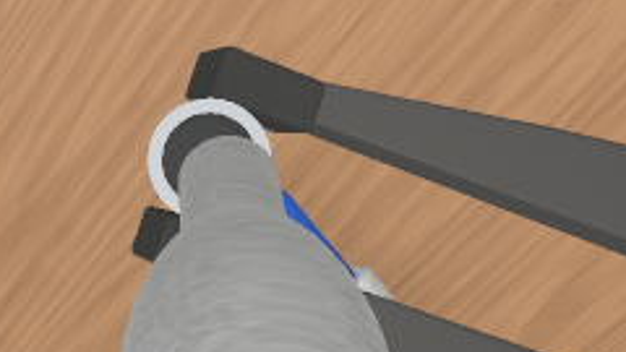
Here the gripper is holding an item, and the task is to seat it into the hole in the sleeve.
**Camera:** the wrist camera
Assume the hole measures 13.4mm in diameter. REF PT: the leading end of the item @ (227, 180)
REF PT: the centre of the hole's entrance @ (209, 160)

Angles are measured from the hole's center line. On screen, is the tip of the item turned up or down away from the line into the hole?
up

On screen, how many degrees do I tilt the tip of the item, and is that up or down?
23.0°, down

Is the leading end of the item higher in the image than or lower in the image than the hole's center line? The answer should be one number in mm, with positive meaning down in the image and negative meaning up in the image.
3

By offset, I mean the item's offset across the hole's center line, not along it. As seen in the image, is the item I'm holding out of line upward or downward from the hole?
downward
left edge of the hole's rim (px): (161, 160)
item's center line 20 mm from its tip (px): (237, 253)
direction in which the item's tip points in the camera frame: [-0.05, -0.40, 0.92]
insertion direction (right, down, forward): [-0.05, -0.01, 1.00]
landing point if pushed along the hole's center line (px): (215, 182)
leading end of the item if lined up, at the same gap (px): (220, 154)
